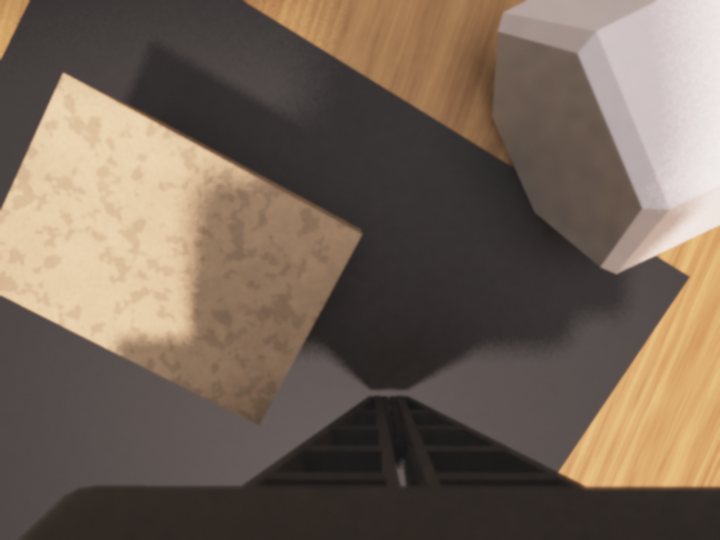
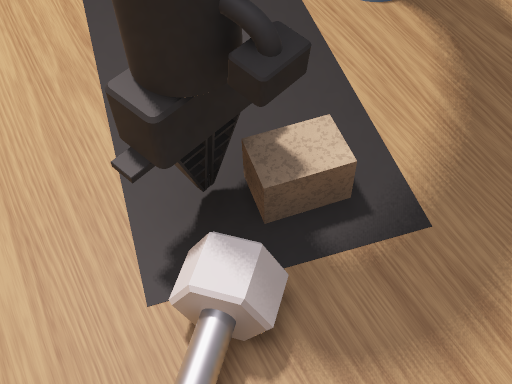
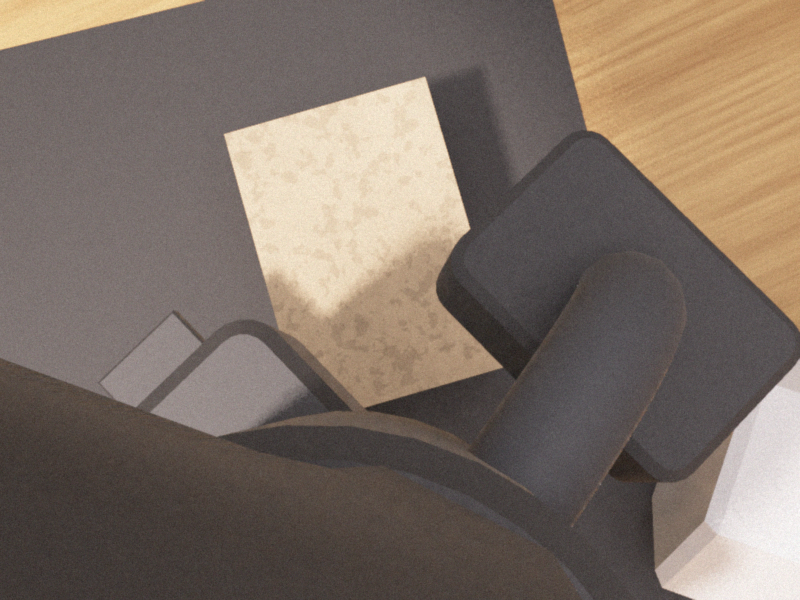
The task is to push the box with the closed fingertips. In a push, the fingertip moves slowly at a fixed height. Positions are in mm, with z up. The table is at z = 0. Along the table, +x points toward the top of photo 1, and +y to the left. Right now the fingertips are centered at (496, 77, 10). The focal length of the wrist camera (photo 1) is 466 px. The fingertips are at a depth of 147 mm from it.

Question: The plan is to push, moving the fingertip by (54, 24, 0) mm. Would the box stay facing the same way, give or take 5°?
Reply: No.
